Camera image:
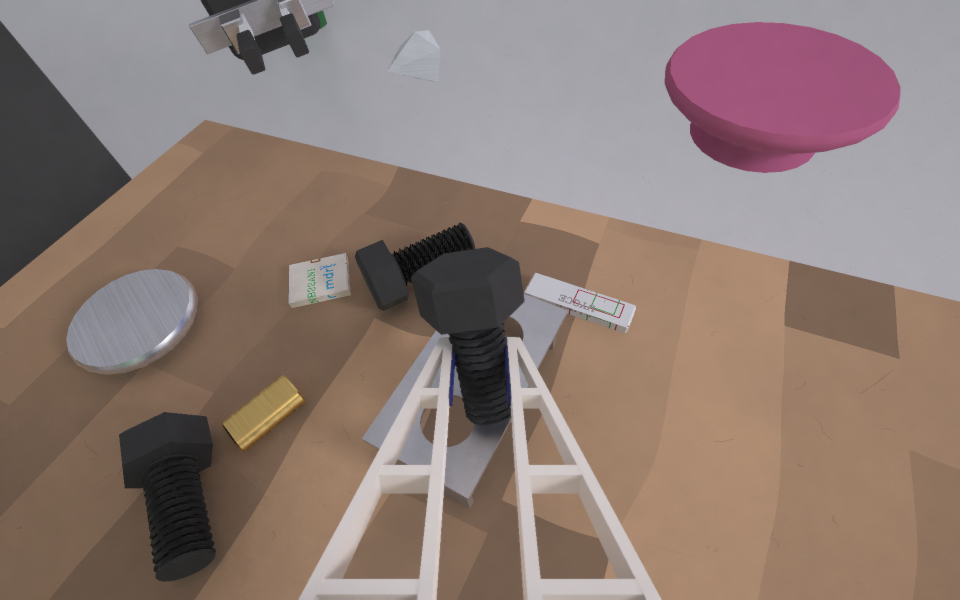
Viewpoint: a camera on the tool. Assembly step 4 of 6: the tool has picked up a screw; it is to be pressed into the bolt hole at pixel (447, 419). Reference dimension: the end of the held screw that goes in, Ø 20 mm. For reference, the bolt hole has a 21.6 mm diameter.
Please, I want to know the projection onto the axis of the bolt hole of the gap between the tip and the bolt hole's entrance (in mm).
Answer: 8
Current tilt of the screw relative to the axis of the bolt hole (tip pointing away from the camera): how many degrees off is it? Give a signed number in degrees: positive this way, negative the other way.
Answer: -29
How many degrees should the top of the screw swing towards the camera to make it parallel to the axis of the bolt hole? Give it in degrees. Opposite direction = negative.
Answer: 29
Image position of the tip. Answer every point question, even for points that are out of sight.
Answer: (491, 410)
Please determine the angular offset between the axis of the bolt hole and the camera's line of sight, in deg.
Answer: 23
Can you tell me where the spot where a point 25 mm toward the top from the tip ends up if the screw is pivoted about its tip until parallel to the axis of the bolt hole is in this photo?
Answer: (487, 380)
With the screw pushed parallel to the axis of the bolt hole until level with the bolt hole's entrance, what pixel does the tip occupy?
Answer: (492, 418)
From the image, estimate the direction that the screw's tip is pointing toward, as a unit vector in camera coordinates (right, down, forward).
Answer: [0.17, 0.89, 0.42]
